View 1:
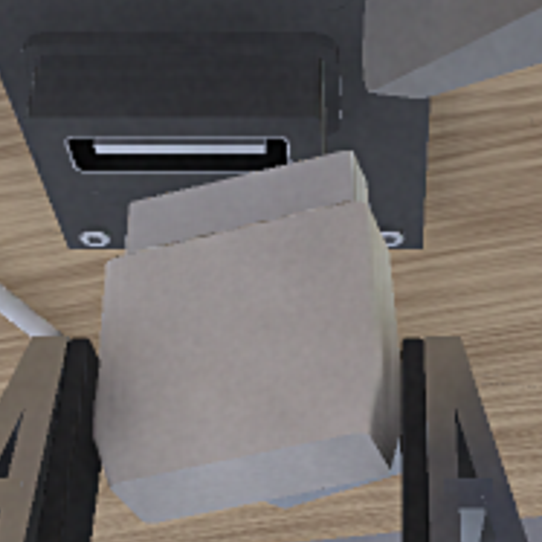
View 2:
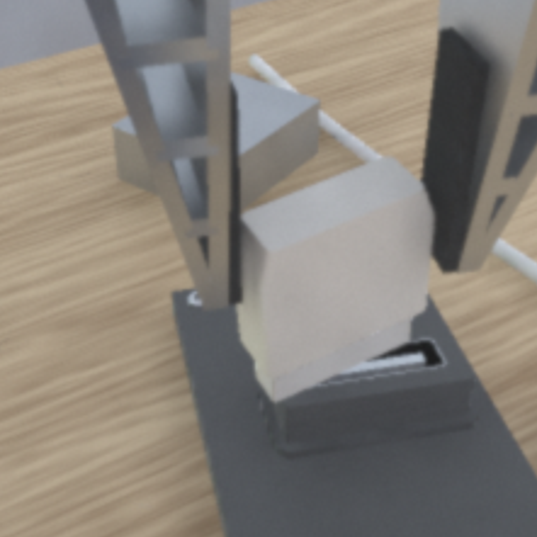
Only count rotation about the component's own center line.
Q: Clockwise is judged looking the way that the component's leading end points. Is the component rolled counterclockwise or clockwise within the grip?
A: counterclockwise

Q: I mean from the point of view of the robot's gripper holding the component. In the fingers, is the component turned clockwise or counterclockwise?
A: counterclockwise
